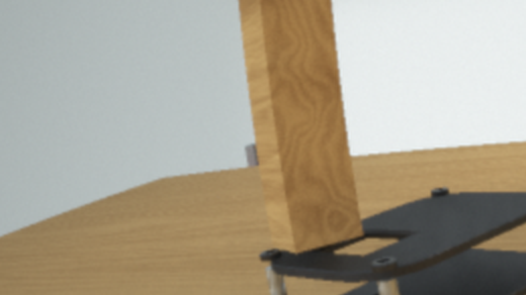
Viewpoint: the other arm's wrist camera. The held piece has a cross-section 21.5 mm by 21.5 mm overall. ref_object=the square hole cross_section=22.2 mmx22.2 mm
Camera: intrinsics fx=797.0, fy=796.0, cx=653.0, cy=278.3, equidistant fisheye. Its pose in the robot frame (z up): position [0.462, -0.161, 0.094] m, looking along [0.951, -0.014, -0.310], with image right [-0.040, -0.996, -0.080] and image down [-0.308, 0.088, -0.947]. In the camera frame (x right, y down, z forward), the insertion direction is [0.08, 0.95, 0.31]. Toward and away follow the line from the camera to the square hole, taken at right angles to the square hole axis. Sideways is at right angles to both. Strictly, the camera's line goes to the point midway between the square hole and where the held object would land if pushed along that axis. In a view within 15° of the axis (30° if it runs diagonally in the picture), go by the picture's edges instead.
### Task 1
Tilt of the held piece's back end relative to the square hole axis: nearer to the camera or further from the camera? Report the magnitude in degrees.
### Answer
2° further

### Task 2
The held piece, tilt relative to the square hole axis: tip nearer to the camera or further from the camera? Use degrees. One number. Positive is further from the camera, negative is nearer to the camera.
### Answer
-2

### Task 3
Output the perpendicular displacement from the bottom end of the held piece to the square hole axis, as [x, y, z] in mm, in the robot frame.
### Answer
[2.5, -14.4, 0.0]

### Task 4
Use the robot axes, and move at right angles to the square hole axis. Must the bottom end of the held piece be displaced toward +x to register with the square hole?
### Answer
Yes

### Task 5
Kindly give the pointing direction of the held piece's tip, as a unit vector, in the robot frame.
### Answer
[-0.04, -0.01, -1.00]

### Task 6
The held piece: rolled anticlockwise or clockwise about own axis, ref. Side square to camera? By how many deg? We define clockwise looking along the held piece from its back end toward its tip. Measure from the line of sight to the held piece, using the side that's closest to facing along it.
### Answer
19° anticlockwise

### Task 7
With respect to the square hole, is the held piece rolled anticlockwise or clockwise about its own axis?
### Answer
Clockwise
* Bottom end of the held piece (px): (316, 240)
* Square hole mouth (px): (365, 241)
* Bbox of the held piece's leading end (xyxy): [272, 229, 363, 253]
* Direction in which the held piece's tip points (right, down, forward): [0.09, 0.96, 0.27]
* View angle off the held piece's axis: 80°
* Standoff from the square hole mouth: 2.4 mm
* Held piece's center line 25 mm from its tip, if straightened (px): (302, 157)
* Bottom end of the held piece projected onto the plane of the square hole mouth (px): (318, 248)
